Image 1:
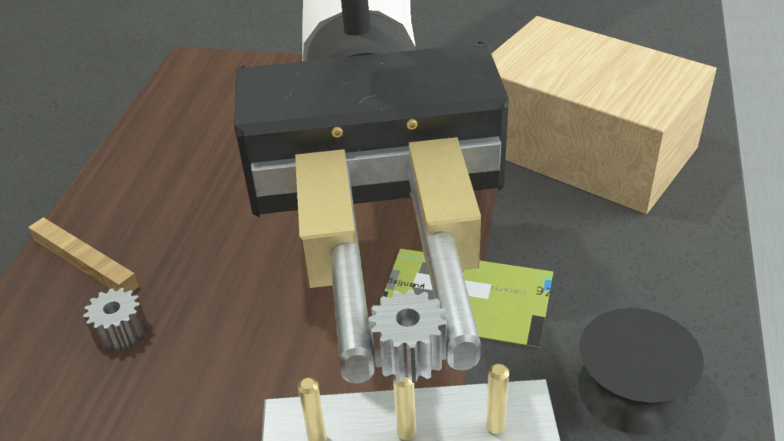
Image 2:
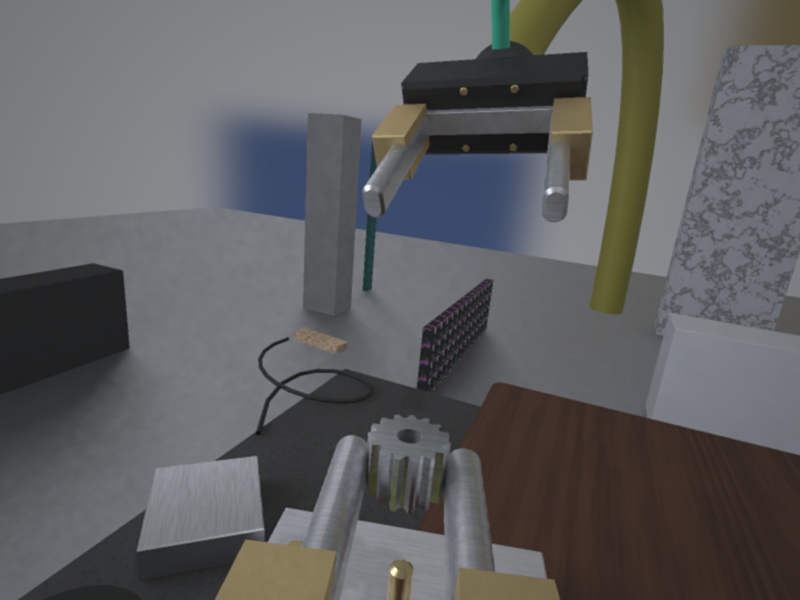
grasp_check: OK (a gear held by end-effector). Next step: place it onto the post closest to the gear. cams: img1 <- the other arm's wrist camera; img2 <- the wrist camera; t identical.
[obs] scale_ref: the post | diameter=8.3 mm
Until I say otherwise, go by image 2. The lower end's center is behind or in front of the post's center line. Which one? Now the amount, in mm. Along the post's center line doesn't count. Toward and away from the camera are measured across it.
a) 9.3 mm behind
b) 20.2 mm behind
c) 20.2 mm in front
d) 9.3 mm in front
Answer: a
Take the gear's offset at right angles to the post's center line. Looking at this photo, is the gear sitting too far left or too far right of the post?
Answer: It's sitting too far left.
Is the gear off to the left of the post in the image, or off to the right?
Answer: It's off to the left.
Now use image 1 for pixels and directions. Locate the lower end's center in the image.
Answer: (409,352)
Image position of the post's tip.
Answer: (403,376)
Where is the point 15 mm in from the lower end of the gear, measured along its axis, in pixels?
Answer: (408,325)
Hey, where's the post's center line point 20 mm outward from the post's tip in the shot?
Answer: (401,344)
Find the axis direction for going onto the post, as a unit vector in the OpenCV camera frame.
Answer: [0.05, 0.75, 0.66]
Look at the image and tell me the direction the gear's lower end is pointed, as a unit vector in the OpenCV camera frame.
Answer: [0.05, 0.75, 0.66]
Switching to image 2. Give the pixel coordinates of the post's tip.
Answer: (402,565)
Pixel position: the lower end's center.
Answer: (404,484)
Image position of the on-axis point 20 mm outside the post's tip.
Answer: (407,517)
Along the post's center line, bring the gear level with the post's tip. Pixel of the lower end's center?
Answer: (398,543)
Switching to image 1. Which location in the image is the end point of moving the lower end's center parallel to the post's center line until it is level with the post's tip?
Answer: (411,394)
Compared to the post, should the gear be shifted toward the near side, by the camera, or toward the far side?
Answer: Toward the far side, 9.1 mm.
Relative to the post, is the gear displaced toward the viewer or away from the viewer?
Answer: Toward the viewer
